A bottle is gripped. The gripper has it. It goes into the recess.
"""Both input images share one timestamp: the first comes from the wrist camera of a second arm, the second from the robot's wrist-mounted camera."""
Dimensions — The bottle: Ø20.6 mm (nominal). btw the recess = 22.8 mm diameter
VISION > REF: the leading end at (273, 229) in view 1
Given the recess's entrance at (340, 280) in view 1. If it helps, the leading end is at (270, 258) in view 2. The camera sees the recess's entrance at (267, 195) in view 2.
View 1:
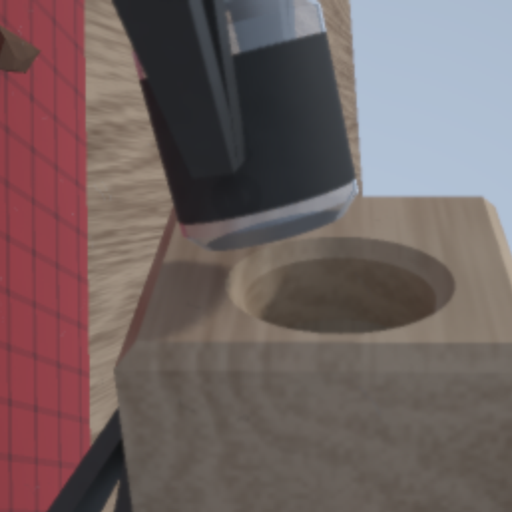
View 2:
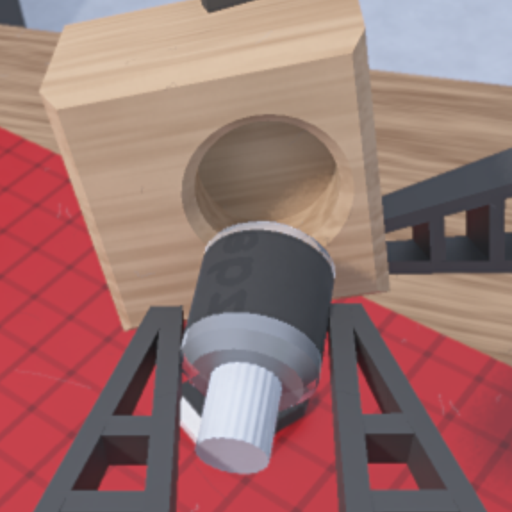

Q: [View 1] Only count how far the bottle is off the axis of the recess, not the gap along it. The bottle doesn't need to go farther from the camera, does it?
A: No, it doesn't.
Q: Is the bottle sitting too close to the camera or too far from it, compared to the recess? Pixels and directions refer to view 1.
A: Too far
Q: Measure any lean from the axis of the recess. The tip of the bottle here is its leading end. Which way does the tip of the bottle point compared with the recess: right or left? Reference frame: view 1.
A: Right
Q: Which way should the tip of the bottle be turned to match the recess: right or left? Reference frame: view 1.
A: Left
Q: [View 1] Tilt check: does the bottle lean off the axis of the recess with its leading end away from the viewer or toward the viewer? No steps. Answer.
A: Toward
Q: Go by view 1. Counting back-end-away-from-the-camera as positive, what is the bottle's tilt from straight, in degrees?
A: 13 degrees
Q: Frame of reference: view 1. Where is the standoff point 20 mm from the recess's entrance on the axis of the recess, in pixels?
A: (342, 103)
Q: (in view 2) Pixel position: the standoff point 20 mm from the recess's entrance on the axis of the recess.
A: (269, 270)
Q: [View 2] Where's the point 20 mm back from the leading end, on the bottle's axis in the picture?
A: (250, 363)
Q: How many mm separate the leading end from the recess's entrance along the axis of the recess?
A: 5.9 mm
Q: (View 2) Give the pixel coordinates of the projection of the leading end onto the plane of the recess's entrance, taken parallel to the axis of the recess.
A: (270, 237)
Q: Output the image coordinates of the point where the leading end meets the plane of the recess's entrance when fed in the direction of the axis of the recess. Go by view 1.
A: (275, 277)
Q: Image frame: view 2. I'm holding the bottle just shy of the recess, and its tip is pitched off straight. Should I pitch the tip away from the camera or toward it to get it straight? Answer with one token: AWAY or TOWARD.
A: AWAY
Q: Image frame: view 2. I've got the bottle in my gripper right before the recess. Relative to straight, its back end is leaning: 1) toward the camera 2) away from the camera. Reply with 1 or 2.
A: 2
